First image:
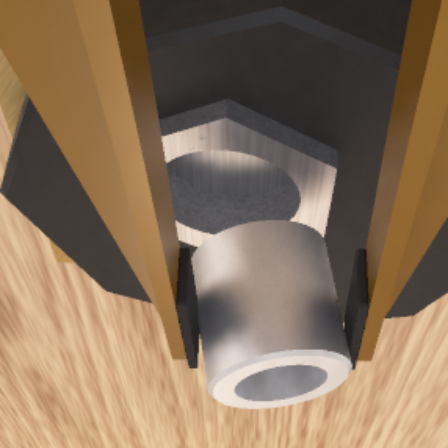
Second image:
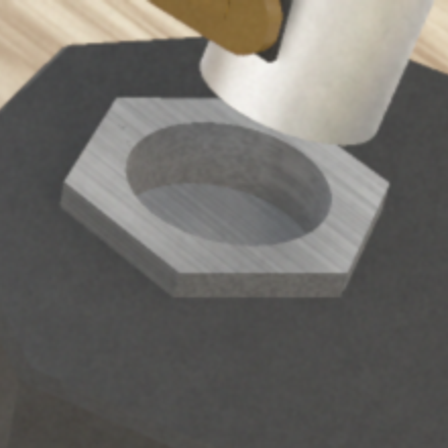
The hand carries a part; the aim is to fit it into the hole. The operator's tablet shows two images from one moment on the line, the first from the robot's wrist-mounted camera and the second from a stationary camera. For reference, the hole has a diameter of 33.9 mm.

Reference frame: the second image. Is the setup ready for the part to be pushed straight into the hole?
No. Swing the part's tail end 9° left and 10° to the near side, pivoting on its leading end. Move the part 6.1 mm left and 6.0 mm to the near side. Then slide it straight in.
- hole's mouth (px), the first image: [226, 196]
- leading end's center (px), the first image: [258, 257]
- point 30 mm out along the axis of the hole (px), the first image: [213, 313]
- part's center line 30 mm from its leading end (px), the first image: [280, 382]
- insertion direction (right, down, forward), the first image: [0.07, -0.90, 0.44]
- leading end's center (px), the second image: [288, 95]
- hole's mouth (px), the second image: [228, 182]
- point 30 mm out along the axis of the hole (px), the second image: [266, 24]
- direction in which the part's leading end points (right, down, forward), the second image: [-0.30, 0.78, 0.56]
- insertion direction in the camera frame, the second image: [-0.12, 0.72, 0.69]
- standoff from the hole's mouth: 14.7 mm
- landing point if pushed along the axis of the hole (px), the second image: [270, 170]
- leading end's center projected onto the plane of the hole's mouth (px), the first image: [263, 202]
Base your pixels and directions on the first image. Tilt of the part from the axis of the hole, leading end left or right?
left
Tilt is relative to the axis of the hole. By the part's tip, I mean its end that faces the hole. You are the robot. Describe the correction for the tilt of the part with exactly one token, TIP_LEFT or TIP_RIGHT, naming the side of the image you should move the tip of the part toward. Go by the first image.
TIP_RIGHT
